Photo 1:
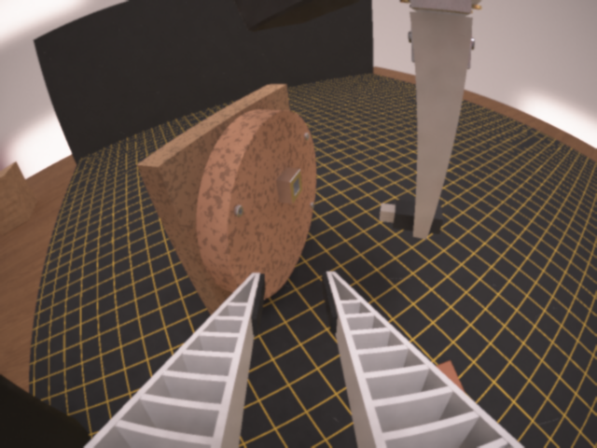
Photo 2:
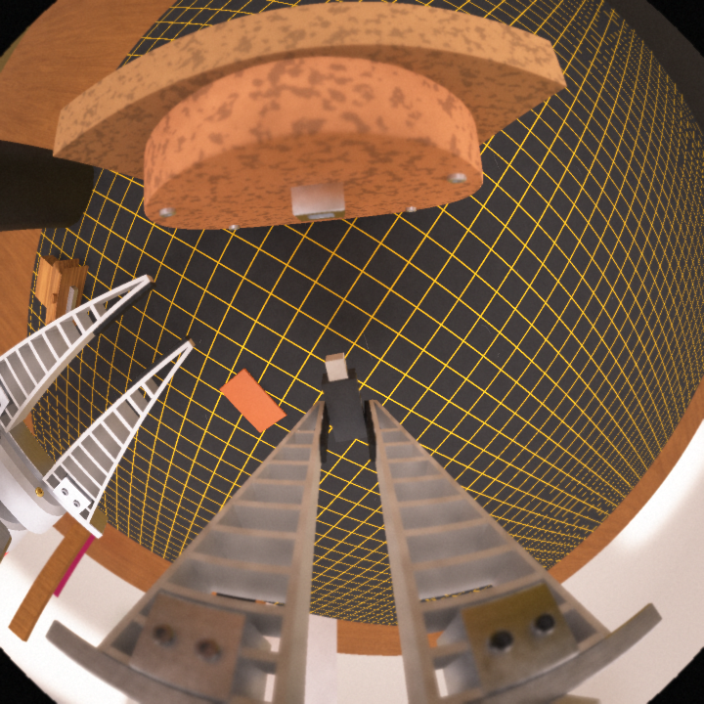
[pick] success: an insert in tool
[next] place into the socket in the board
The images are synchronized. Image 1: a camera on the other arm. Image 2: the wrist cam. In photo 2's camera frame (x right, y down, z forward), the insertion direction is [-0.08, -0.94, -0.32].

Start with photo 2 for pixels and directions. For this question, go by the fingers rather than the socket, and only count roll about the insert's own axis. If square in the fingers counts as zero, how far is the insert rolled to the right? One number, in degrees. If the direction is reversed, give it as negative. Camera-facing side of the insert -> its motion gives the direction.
0
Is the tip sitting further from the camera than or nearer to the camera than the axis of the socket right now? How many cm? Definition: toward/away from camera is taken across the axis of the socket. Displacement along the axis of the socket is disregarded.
further, 0.8 cm
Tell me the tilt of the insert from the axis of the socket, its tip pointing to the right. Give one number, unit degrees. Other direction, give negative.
-6
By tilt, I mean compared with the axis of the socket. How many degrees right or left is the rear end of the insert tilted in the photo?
6° right.
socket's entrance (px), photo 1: (296, 186)
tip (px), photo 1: (380, 212)
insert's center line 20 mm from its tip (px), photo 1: (414, 216)
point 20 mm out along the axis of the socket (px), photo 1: (328, 191)
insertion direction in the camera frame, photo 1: [-0.92, -0.19, 0.35]
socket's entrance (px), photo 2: (320, 216)
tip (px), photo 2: (334, 357)
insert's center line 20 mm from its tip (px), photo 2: (344, 402)
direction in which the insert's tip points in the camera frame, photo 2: [-0.18, -0.93, -0.32]
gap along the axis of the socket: 5.1 cm
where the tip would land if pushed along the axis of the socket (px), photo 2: (321, 219)
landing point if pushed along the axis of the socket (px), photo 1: (297, 197)
